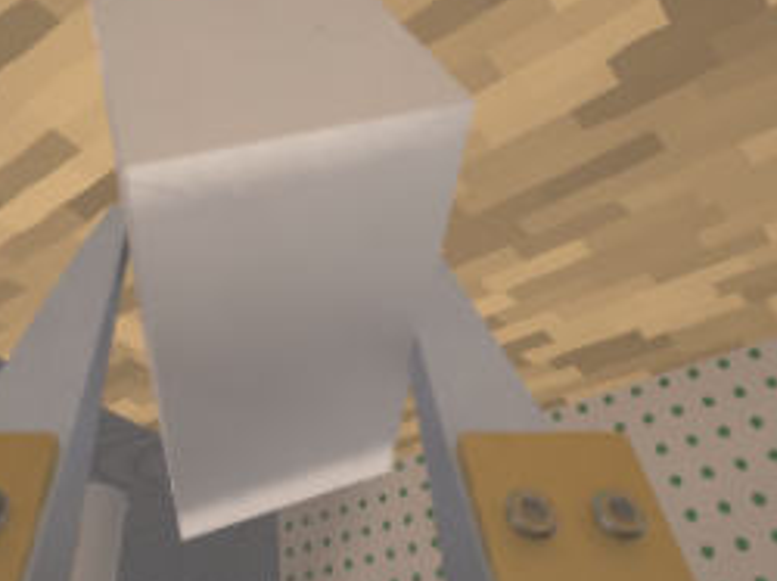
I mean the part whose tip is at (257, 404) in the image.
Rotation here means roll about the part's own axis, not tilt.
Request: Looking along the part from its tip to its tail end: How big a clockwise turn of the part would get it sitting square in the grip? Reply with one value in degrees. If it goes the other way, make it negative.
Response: -17
